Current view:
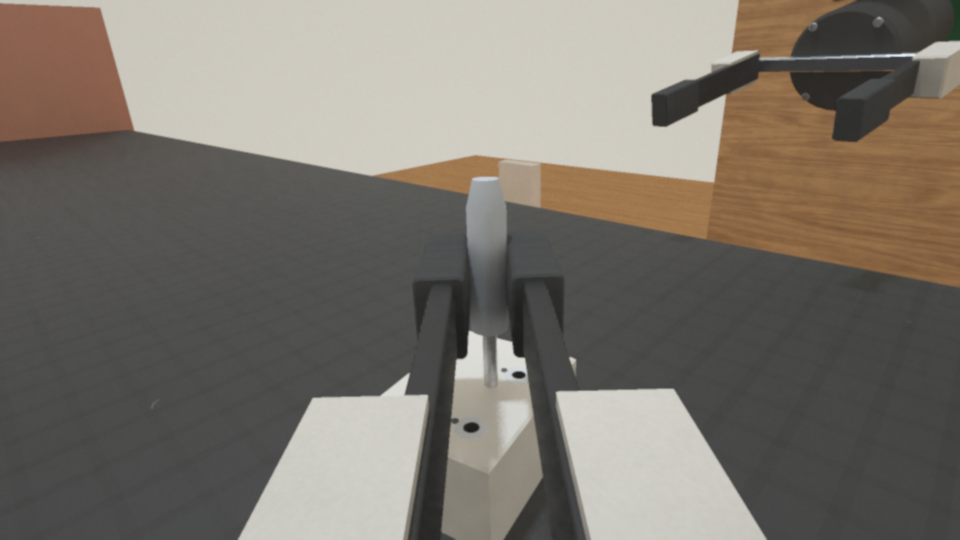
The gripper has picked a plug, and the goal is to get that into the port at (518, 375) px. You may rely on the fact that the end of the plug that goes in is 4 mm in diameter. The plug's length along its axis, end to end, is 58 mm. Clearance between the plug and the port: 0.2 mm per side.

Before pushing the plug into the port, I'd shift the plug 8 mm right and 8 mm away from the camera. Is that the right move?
No. Swing the plug's top 3° towards the camera, pivoting on its lower end. Then make that move, and guide it straight in.
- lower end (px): (490, 386)
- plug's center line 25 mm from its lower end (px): (488, 304)
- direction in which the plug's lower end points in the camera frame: [0.03, 0.95, 0.32]
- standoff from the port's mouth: 1 mm
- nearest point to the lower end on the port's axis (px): (518, 370)
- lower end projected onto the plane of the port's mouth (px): (491, 390)
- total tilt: 3°
